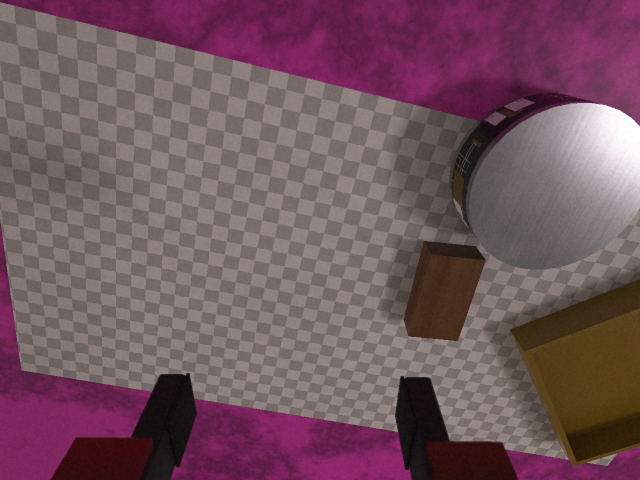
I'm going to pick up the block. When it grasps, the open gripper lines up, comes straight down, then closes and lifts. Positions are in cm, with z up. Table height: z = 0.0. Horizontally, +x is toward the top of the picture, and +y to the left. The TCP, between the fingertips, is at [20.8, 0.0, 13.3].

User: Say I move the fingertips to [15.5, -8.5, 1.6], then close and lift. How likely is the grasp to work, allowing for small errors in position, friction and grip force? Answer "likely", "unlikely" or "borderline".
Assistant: borderline

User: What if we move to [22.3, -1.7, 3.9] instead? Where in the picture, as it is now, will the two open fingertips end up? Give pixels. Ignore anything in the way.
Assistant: [277, 219] and [401, 220]

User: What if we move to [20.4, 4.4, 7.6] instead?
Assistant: [129, 294] and [271, 296]

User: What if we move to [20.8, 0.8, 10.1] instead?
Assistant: [197, 324] and [362, 326]

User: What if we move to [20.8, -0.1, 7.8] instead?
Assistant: [233, 288] and [378, 290]
